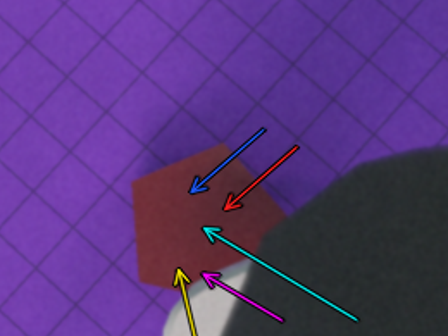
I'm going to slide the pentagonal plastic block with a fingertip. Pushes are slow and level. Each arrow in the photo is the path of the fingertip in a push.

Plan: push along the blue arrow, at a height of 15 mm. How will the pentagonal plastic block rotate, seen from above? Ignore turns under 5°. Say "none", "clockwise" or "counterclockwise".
counterclockwise
